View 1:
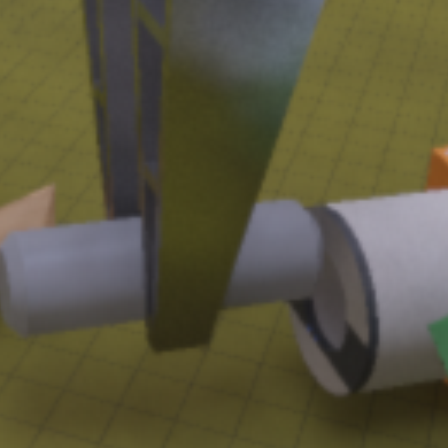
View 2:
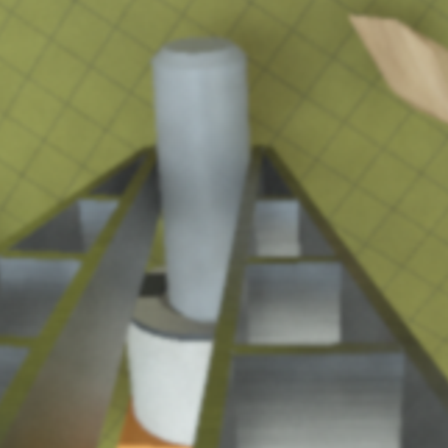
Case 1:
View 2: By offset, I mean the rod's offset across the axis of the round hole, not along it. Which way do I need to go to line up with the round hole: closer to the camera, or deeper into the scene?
Deeper into the scene.
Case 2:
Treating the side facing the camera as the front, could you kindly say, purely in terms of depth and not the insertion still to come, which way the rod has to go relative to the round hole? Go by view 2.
Toward the back
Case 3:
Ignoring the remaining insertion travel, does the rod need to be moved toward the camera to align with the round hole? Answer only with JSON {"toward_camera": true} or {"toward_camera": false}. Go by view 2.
{"toward_camera": false}
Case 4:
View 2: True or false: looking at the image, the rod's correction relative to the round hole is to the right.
False
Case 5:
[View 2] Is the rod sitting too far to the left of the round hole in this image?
No
